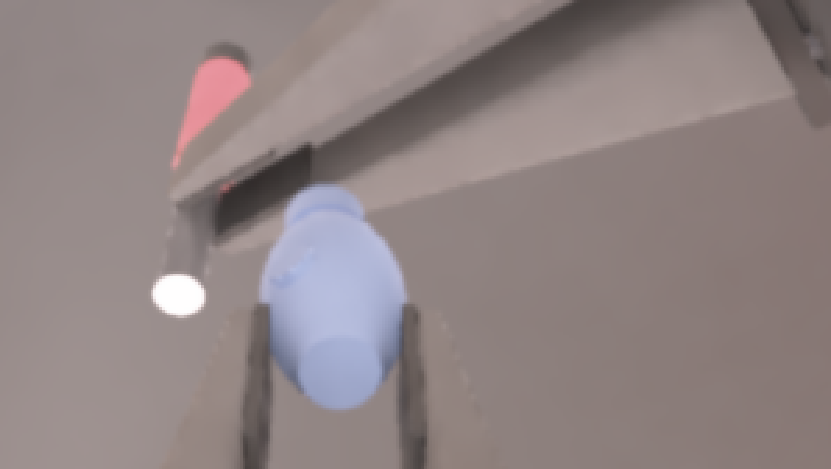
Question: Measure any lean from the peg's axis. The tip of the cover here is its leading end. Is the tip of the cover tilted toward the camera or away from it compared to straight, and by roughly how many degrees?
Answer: Away from the camera, 13°
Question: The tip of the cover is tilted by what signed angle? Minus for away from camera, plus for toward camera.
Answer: -13°
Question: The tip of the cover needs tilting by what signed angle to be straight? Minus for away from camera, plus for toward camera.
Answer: +13°
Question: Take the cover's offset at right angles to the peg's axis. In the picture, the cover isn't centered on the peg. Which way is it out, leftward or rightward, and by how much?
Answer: Rightward, 23.2 mm
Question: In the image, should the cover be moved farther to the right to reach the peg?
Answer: No
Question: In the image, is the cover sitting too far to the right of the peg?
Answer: Yes
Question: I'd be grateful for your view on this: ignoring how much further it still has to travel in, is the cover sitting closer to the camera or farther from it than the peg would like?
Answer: closer
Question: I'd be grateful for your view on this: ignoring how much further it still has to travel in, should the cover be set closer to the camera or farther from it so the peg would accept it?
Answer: farther
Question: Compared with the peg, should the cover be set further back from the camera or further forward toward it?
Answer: Further back
